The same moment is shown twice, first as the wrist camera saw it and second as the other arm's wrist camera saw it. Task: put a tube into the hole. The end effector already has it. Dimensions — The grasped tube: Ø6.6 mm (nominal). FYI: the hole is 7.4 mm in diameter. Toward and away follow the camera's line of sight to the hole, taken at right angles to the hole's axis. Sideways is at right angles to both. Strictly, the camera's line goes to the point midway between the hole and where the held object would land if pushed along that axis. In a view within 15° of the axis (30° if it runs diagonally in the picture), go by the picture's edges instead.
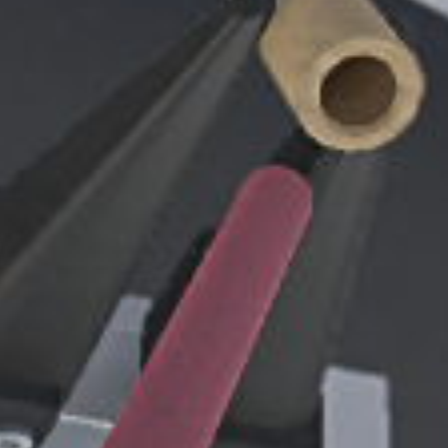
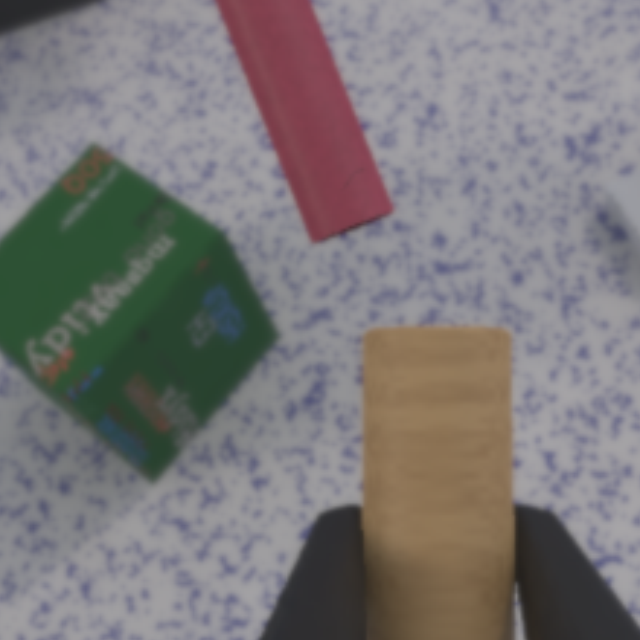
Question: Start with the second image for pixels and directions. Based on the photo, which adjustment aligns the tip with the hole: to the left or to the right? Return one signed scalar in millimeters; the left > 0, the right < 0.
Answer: -6.3
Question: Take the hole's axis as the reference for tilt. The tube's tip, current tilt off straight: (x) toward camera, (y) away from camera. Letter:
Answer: y
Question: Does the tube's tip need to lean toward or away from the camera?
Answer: It needs to lean toward the camera.
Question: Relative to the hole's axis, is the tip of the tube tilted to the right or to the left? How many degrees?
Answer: 21° right
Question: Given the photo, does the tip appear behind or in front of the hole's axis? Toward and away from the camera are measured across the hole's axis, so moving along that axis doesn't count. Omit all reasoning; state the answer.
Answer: in front
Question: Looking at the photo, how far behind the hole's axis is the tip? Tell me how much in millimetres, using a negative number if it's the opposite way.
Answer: -9.7
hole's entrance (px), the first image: (359, 93)
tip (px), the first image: (276, 199)
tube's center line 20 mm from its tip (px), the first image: (234, 286)
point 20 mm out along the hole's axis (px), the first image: (419, 178)
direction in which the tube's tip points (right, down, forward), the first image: [0.37, -0.39, 0.84]
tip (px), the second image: (353, 227)
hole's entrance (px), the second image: (436, 329)
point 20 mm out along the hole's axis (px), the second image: (434, 84)
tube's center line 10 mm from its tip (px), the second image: (303, 102)
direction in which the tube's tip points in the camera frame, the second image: [0.37, 0.93, -0.05]
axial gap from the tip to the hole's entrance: 7.0 mm
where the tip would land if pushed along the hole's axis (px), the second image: (353, 322)
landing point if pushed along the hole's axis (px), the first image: (261, 170)
